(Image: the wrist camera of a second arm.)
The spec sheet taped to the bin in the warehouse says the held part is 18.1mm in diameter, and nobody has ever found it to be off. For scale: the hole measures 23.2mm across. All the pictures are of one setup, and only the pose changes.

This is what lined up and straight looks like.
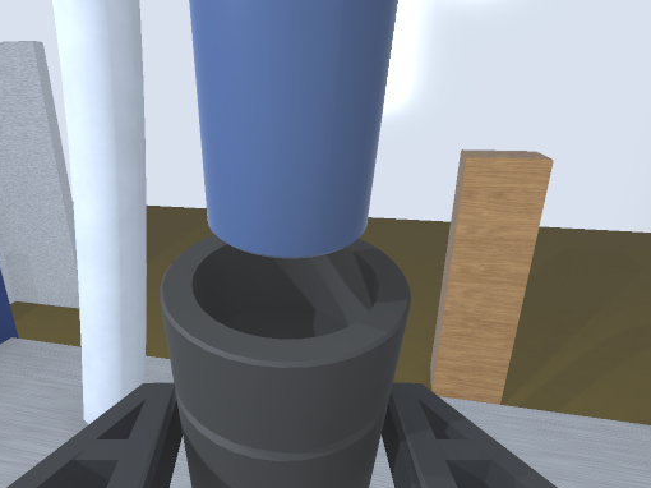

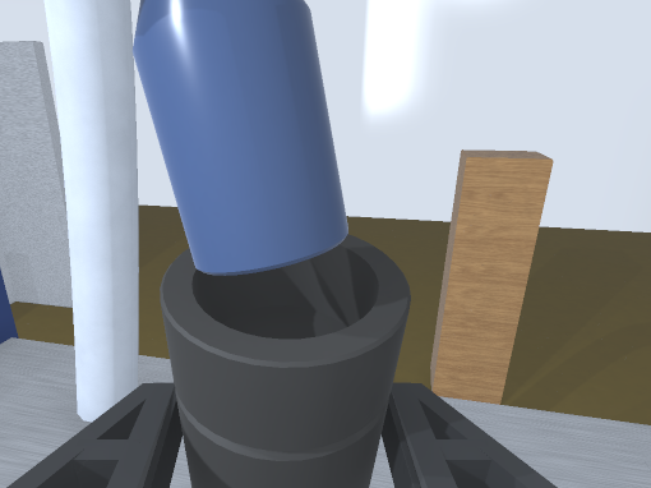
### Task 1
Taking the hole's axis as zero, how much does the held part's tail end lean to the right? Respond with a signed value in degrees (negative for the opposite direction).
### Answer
-14
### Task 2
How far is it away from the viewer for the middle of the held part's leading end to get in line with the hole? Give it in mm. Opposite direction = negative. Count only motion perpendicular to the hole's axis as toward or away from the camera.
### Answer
1.5
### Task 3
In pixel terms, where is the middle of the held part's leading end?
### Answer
[272, 250]
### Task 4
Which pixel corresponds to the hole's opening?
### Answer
[285, 278]
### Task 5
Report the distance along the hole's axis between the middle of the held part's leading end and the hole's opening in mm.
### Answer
4.9 mm

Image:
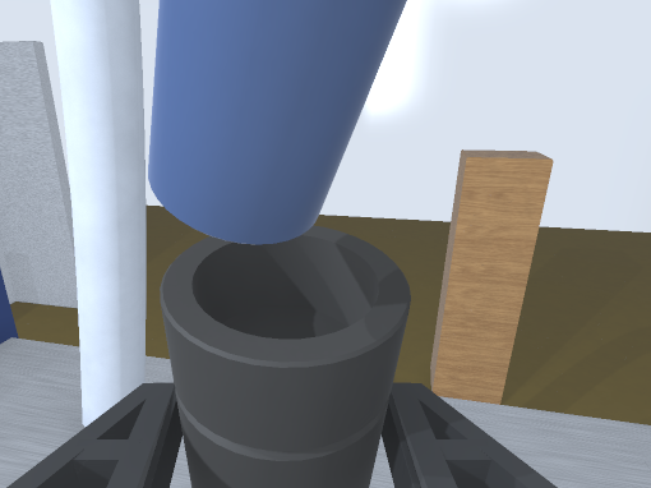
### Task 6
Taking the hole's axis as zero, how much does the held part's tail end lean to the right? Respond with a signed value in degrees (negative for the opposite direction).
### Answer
14
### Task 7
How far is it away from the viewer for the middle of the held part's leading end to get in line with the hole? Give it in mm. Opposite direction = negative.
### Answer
2.1
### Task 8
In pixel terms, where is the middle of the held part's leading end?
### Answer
[237, 187]
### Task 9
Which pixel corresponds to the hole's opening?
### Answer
[285, 278]
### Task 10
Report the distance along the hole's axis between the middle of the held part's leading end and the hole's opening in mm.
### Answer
12.8 mm

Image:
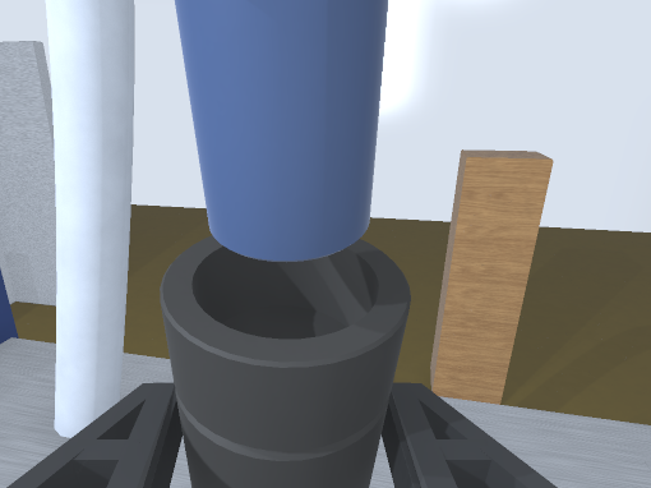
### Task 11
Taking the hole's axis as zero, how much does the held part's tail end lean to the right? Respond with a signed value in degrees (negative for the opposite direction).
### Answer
-3
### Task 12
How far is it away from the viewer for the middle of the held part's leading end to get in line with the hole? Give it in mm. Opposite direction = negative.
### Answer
0.4
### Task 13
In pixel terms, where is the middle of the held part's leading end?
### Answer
[289, 220]
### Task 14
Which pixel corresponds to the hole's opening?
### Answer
[285, 278]
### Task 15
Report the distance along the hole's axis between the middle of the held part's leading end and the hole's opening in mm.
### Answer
8.2 mm

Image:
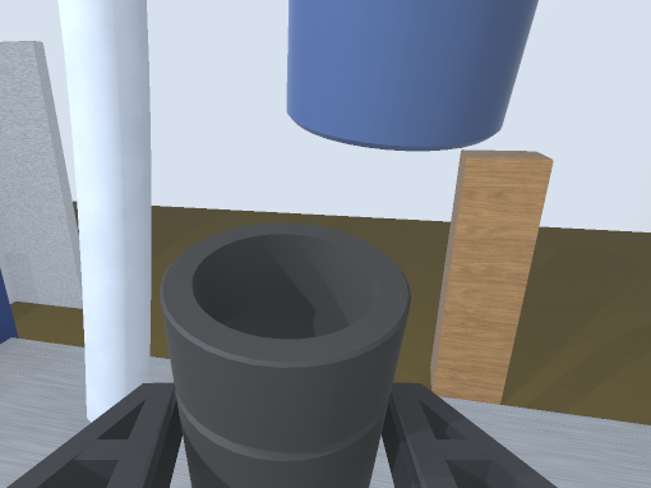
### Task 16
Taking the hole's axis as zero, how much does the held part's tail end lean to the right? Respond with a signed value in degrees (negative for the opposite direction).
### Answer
0
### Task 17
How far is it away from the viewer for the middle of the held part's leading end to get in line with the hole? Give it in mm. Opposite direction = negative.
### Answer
5.7
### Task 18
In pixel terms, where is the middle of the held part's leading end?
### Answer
[390, 117]
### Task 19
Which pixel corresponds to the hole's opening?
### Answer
[285, 278]
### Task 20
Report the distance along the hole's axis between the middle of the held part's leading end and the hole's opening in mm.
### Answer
21.4 mm

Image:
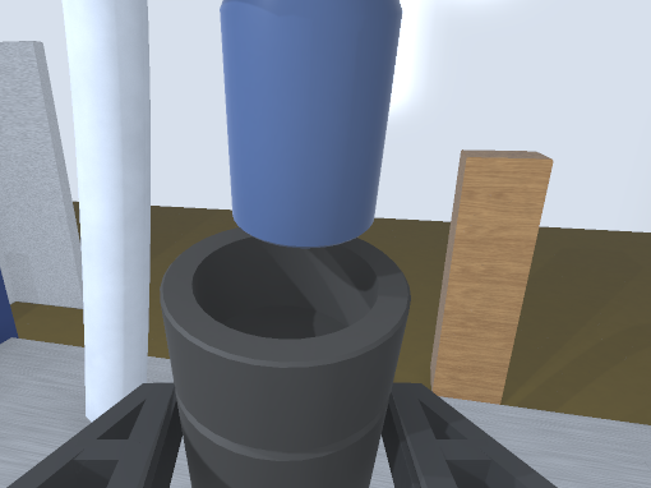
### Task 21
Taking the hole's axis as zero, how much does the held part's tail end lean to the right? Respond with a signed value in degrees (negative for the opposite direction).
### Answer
-1
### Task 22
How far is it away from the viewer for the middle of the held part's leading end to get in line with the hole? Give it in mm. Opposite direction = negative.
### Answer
-6.6
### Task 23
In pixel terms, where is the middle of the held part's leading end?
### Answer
[303, 214]
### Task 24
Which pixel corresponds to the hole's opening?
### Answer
[285, 278]
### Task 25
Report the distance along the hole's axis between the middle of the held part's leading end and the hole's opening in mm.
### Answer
5.6 mm

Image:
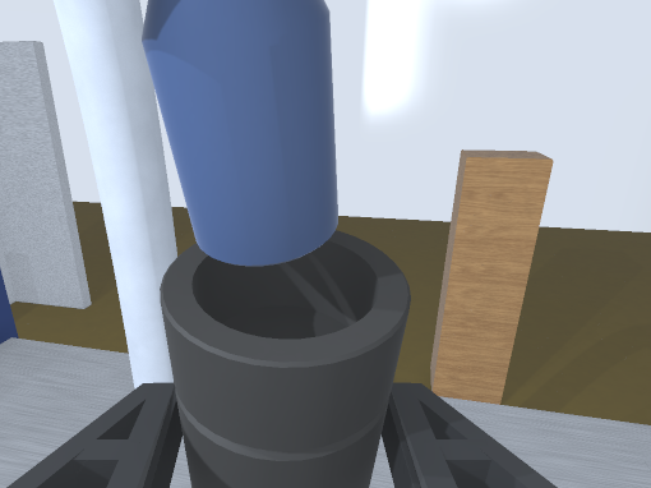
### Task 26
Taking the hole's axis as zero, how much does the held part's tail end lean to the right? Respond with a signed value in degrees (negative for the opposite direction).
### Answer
-8
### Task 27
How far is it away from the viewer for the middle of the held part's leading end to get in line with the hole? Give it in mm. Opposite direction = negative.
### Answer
-4.6
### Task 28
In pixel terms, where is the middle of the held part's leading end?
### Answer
[266, 226]
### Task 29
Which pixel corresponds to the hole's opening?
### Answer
[285, 278]
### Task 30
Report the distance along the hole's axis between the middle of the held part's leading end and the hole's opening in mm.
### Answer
4.8 mm

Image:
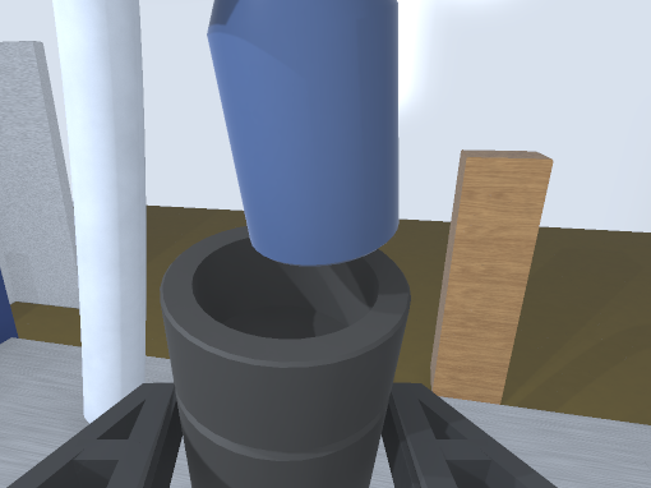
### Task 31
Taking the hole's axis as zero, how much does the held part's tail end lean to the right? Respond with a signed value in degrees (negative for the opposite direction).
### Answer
-10
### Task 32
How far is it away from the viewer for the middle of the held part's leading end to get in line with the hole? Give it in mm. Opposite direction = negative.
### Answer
-3.1
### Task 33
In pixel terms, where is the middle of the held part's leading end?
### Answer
[323, 229]
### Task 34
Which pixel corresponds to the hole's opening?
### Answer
[285, 278]
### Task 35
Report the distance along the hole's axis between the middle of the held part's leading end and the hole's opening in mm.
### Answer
5.5 mm
